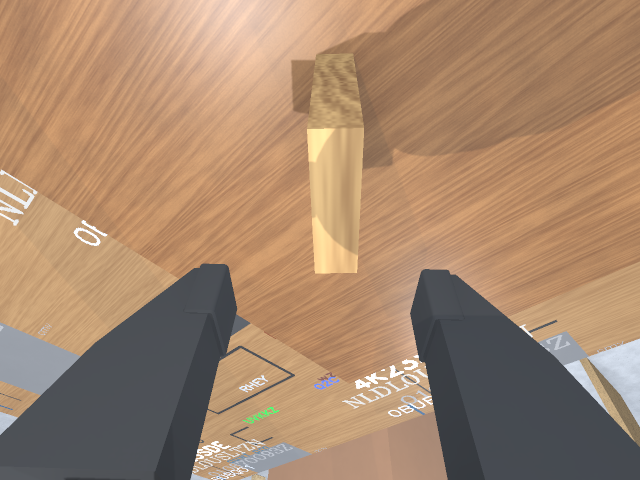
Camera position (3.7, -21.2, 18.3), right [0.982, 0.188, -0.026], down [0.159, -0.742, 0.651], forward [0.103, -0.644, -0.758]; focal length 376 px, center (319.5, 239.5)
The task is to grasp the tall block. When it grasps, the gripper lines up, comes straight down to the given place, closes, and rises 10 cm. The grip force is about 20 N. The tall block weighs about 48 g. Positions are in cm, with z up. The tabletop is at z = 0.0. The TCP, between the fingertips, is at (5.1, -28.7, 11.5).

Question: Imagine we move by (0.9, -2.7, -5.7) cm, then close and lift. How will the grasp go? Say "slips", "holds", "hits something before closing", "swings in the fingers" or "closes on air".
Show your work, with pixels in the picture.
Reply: Open fingertips: (279, 232) and (392, 235)
Their height above the table: 5.8 cm
Way in: clear.
The fingers overlap it by 2.1 cm from their tips.
Width at the pads: 1.6 cm
Once gripped, the pads press on it head-on.
Weight: about 48 g
Center of mass: (335, 156), 2.7 cm horizontally from the middle of where it's gripped
The pads can hold that.
Answer: holds
